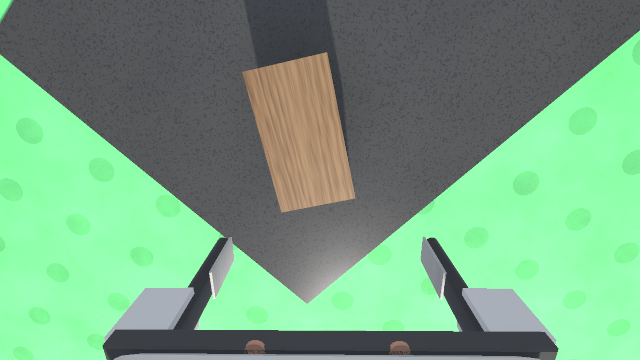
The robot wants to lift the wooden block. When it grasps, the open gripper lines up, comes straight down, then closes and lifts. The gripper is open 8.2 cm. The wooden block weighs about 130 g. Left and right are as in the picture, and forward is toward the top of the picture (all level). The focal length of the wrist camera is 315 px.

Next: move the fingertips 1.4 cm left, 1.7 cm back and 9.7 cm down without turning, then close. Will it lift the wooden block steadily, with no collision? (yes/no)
no

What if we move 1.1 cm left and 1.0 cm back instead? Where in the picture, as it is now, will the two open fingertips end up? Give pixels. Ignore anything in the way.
(209, 267) and (392, 268)

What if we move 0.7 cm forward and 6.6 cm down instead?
(261, 183) and (392, 183)

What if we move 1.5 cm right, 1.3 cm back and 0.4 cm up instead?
(268, 278) and (456, 279)

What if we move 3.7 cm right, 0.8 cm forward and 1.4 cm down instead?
(318, 217) and (494, 217)

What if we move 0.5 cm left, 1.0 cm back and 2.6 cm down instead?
(238, 238) and (394, 238)

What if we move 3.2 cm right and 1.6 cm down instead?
(307, 231) and (477, 230)

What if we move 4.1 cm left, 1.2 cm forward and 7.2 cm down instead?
(199, 171) and (326, 171)
